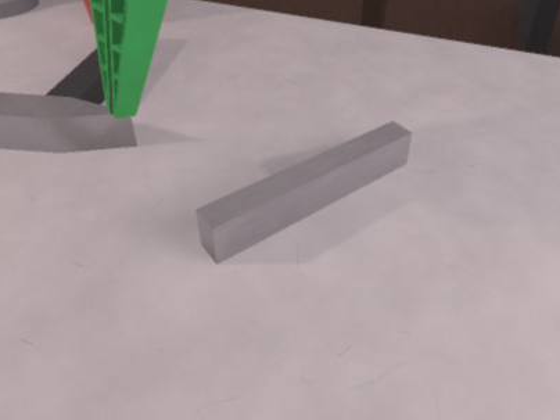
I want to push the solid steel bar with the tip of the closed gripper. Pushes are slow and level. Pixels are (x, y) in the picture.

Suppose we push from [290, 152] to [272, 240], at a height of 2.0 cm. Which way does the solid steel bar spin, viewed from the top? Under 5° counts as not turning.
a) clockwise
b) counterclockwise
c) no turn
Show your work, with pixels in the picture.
In the picture, it goes mostly down.
The center of mass is at [316, 183]. Projected to the push's height, it's at [316, 176].
The push's line passes left of the center of mass.
Pushing down, left of the center of mass, turns it counterclockwise.
Answer: b
